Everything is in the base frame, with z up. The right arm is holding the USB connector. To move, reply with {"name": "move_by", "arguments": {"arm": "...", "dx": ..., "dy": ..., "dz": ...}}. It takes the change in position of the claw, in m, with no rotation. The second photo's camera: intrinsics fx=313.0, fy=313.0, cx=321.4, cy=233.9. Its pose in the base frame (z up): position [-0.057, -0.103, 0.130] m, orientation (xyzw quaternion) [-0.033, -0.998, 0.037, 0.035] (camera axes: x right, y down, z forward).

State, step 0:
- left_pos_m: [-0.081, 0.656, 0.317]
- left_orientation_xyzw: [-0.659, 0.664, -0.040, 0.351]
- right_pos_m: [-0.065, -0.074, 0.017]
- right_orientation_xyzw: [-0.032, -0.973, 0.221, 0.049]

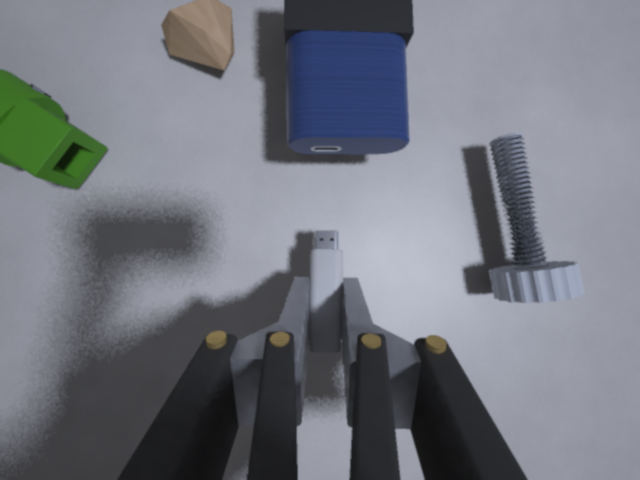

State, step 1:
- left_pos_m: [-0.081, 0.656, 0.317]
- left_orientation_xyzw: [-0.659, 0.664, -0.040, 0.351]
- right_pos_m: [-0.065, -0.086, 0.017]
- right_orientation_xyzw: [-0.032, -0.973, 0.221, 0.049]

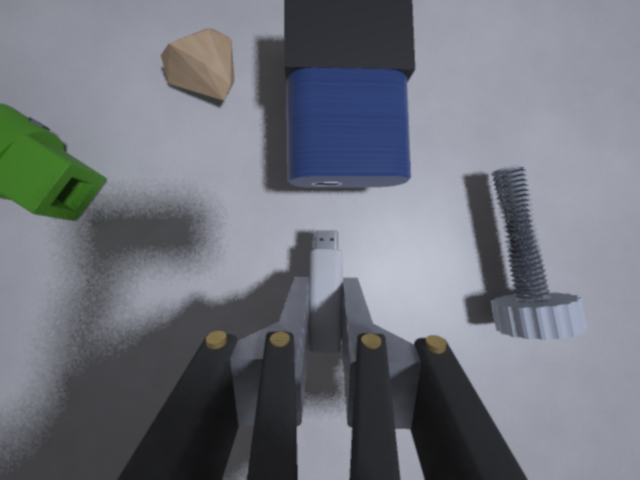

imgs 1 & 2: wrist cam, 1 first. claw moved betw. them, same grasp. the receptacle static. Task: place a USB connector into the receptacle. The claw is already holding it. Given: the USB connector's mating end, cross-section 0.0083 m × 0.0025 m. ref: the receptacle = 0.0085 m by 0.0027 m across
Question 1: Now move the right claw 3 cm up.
{"name": "move_by", "arguments": {"arm": "right", "dx": 0.000, "dy": 0.000, "dz": 0.030}}
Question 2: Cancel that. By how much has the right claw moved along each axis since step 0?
[0.000, -0.012, 0.000]
